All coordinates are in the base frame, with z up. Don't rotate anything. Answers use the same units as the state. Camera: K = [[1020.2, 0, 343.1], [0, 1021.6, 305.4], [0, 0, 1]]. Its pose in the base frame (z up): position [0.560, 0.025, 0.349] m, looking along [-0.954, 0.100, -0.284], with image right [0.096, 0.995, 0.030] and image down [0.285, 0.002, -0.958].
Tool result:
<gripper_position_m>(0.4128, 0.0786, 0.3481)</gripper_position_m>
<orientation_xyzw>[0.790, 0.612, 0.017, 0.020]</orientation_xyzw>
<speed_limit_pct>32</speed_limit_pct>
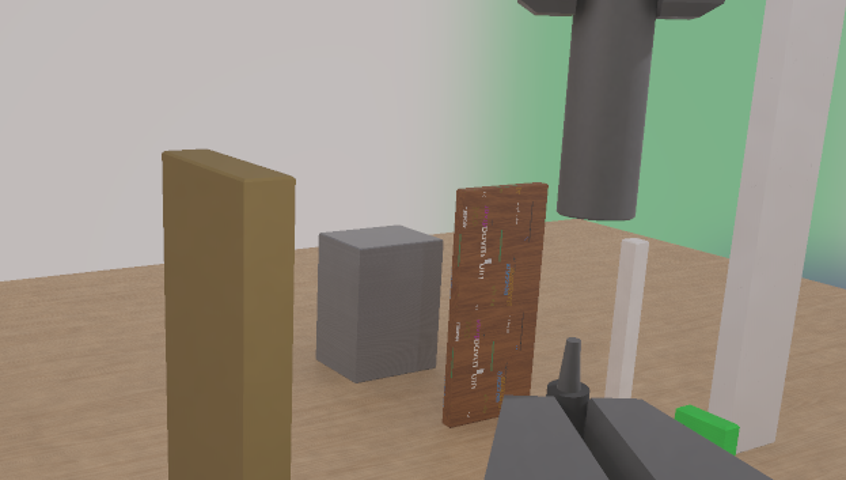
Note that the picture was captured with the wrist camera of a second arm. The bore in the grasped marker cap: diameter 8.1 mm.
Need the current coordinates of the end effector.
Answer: (0.4128, 0.0786, 0.3481)
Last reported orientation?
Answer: [0.790, 0.612, 0.017, 0.020]
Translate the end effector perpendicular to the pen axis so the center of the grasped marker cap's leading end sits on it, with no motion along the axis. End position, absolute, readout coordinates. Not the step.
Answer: (0.4098, 0.0784, 0.3484)
